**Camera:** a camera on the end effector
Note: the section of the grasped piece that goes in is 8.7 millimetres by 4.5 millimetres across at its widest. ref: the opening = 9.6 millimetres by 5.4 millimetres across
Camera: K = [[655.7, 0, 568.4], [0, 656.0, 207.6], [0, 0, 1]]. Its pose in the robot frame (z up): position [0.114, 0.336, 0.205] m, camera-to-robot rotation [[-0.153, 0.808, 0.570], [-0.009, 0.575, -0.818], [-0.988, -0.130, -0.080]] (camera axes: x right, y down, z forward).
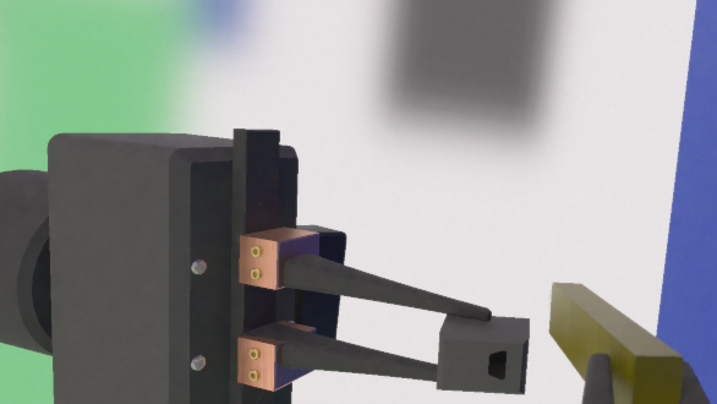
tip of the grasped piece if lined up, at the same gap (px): (494, 381)
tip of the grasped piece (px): (556, 299)
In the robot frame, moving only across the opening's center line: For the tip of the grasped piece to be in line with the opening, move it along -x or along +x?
+x
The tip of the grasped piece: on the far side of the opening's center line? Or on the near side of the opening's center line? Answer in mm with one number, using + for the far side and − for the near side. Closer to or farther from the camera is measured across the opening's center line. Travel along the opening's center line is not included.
-24.9
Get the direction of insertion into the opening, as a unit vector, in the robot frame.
[0.45, -0.89, -0.01]
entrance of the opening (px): (497, 364)
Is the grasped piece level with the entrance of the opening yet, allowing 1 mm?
no
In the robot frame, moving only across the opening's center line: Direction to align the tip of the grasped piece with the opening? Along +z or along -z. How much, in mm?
+z, 14.3 mm
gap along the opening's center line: 12.5 mm
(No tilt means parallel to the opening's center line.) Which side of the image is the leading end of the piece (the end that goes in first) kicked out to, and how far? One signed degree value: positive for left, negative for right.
8.1°
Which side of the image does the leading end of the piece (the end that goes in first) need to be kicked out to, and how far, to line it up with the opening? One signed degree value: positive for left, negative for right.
-8.1°
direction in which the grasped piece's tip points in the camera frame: [-0.20, -0.04, 0.98]
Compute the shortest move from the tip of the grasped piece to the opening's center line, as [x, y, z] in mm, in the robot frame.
[23.6, 11.9, 14.3]
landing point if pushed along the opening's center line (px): (554, 287)
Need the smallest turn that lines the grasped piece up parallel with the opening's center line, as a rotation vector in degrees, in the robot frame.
[7, 3, -7]
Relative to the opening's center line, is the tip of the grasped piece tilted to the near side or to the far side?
far side
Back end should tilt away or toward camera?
away
